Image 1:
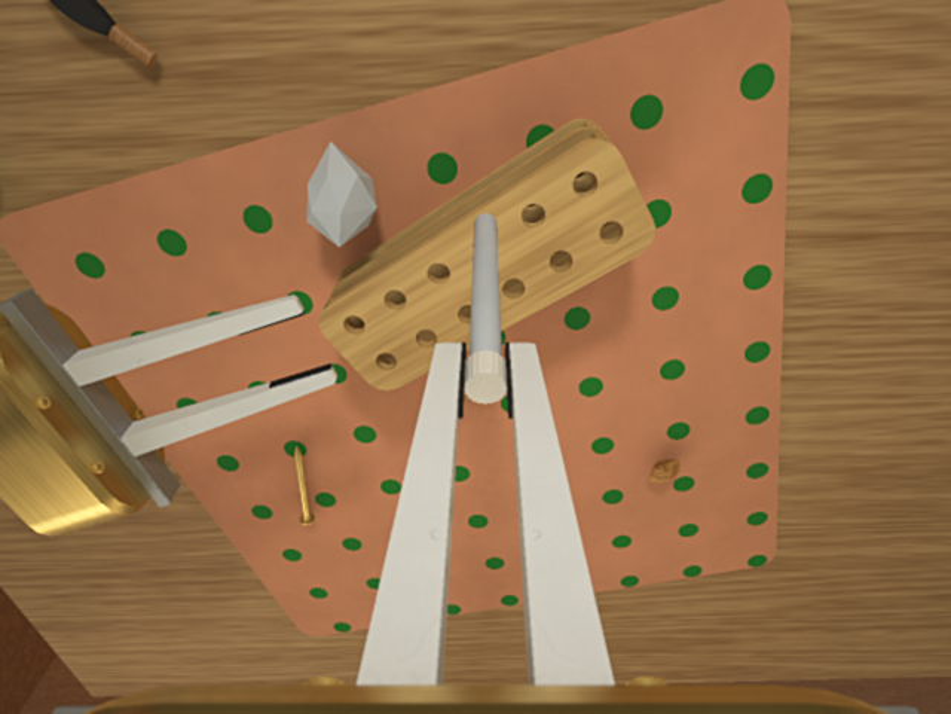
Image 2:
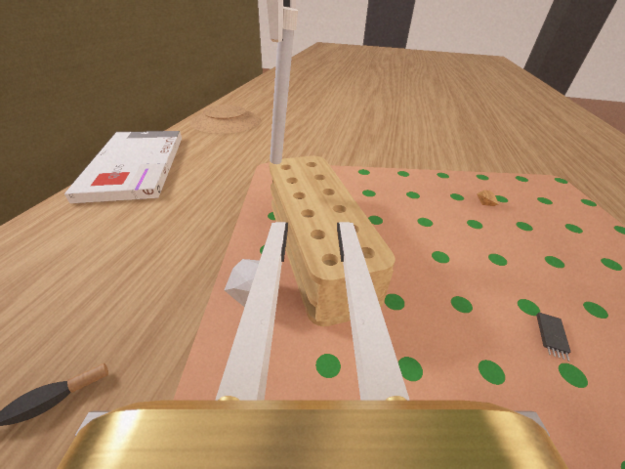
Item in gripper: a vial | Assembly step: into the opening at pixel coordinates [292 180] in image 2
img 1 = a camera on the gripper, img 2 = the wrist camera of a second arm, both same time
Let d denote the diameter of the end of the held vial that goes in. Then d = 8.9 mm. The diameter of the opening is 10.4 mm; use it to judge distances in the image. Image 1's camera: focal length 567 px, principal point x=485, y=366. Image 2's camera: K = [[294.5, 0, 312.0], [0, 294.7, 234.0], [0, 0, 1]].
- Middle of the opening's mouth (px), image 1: x=533, y=215
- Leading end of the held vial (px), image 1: x=485, y=223
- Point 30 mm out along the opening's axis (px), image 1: x=538, y=242
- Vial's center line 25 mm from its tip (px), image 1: x=485, y=256
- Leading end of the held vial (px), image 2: x=275, y=161
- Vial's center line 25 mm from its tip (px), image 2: x=278, y=129
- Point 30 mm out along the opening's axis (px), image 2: x=291, y=146
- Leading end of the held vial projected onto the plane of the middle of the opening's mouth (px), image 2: x=277, y=191
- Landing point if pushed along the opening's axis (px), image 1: x=485, y=202

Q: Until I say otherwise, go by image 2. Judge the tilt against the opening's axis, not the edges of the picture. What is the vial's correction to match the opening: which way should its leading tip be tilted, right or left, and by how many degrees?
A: Right, 7 degrees

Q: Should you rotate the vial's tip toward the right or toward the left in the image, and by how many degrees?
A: Toward the right, 7°

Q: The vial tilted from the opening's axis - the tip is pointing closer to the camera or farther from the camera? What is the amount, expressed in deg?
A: 3° farther

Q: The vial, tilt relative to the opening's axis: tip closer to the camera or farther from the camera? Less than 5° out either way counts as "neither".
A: neither

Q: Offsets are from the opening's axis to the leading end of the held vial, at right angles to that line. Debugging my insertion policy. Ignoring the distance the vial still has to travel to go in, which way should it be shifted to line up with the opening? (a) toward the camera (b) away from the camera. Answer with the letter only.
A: b

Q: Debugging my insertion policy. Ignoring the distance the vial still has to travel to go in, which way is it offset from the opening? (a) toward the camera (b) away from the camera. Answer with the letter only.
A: a

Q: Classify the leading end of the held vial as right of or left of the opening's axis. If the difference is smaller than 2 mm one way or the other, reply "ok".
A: Left

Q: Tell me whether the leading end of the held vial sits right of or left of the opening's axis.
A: Left

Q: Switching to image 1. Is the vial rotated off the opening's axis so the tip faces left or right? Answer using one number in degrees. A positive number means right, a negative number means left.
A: +1

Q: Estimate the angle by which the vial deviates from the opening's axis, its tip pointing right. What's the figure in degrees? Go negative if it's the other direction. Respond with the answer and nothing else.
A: +1

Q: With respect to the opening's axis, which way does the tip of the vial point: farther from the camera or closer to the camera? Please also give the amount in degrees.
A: 7° closer

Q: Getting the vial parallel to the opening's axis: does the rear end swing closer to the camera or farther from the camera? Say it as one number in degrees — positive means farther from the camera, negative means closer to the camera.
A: -7
